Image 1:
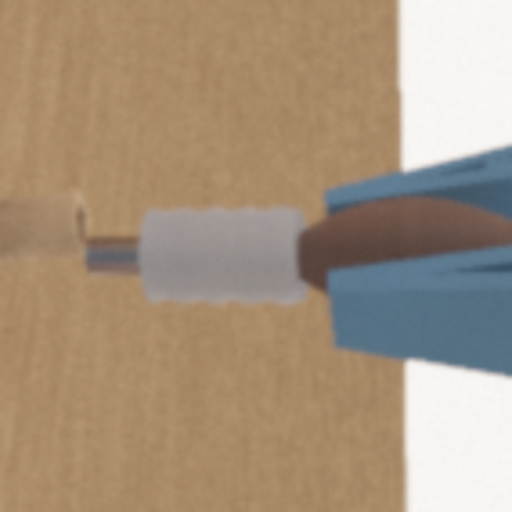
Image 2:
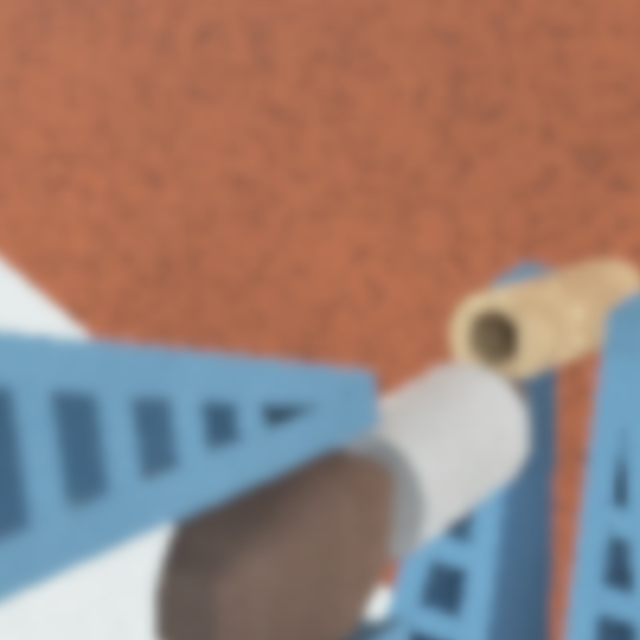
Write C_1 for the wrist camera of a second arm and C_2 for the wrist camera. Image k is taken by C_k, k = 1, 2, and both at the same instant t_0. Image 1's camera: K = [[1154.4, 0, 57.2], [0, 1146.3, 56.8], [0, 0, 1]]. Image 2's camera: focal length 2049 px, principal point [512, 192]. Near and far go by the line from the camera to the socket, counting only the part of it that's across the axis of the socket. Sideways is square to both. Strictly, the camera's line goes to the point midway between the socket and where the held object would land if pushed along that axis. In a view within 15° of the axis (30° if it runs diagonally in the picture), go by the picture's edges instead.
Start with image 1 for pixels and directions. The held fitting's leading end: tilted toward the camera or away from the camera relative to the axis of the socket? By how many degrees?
away, 5°

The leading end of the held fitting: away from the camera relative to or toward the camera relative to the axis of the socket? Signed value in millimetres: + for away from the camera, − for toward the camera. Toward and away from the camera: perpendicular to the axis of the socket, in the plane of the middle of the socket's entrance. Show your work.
Image 1: leading end at [90, 255], socket at [82, 224]
Image 2: leading end at [506, 400], socket at [492, 338]
Let g be the gap along the axis, d the offset away from image 1's camera, and s the offset downward in image 1
s ≈ 3.5 mm
In image 1 it looks 0.6 mm out along the axis: 0.97 g + 0.24 d = 0.6
In image 2 it looks 4.9 mm across the axis (down is positive): -0.74 d + 0.67 s = 4.9
Solving: g = 1.5 mm, d = -3.5 mm
Final answer: -3.5

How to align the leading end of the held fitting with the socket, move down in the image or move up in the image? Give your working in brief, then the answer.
Leading end at [90, 255], socket at [82, 224]
Gap along the axis ≈ 1.5 mm
Pushed straight in, it lands at [76, 256]
Its miss has a component of 31.5 px down in the image
Scale that way ≈ 8.94 px/mm
Offset = 31.5 / 8.94 = 3.5 mm
Final answer: up

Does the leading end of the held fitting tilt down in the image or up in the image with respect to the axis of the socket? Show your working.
Leading end at [90, 255]
30 mm back along its center line: [369, 255]
If it were straight, that would be at [369, 236]
The difference has a component of 18.1 px down in the image
At about 9.83 px/mm, that's 18.1 / 9.83 = 1.8 mm
Its back end leans asin(1.8 / 30) = 3° that way, so its leading end points up in the image
Final answer: up

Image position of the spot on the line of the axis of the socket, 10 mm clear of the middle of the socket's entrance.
[168, 217]

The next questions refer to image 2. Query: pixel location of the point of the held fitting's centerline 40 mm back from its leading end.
[232, 586]

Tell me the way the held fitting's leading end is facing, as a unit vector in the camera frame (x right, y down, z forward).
[0.42, -0.19, 0.89]

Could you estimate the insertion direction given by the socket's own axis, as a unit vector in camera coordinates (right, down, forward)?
[0.44, -0.09, 0.89]

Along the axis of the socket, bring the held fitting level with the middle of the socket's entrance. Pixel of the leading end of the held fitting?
[515, 396]
